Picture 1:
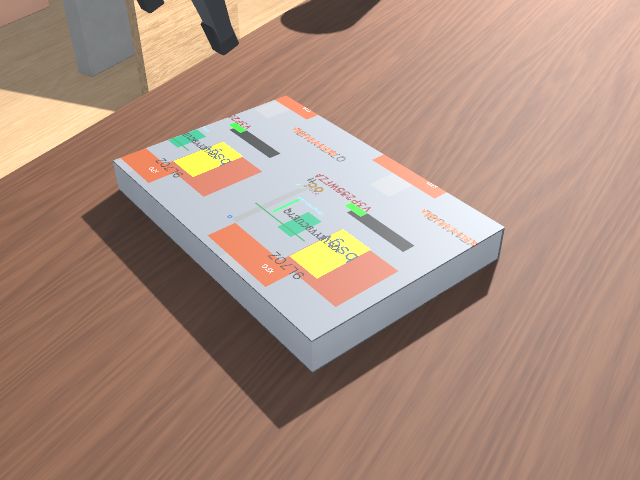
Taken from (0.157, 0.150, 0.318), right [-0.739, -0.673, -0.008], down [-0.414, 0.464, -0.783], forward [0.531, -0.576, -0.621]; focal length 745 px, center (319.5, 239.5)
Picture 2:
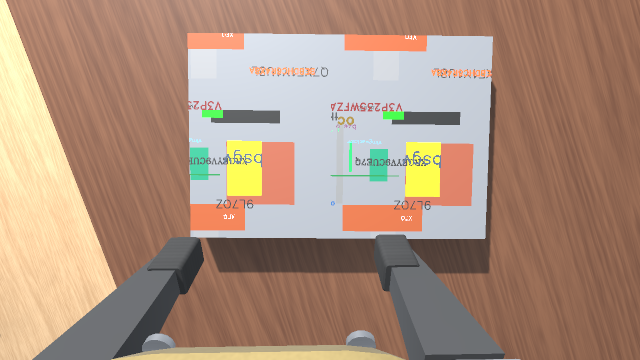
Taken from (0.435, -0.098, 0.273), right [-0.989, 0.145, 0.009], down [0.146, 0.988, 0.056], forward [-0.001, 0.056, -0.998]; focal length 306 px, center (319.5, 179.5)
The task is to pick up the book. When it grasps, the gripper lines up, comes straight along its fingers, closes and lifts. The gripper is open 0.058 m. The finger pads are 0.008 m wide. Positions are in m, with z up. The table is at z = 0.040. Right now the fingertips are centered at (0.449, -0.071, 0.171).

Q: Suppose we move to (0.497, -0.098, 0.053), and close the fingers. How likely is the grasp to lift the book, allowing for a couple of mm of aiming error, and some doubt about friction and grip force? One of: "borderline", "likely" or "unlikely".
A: unlikely

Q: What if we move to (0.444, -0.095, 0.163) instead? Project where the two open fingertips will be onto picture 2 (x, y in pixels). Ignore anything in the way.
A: (212, 175) and (373, 173)

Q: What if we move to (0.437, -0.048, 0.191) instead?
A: (233, 342) and (441, 339)

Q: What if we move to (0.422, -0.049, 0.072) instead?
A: (304, 232) and (391, 231)

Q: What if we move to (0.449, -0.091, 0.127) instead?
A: (230, 182) and (351, 181)
